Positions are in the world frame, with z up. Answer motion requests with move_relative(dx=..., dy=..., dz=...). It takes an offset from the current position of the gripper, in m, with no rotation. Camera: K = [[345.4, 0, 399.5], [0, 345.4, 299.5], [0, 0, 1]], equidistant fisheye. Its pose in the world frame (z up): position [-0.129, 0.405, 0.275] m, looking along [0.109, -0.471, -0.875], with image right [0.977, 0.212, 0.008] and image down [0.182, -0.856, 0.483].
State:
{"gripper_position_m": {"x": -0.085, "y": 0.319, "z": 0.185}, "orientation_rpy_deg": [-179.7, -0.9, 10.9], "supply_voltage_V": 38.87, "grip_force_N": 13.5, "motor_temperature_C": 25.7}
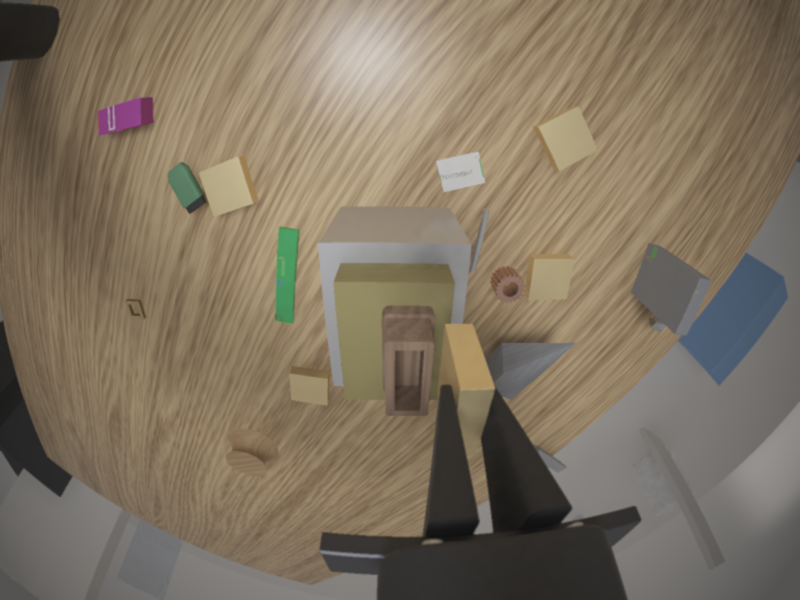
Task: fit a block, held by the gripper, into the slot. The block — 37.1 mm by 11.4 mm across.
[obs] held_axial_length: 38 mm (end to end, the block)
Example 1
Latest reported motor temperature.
25.7 C
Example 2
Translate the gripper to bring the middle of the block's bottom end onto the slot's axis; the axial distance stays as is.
move_relative(dx=-0.016, dy=-0.020, dz=0.000)
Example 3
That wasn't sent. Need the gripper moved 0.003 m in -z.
move_relative(dx=0.000, dy=0.000, dz=-0.003)
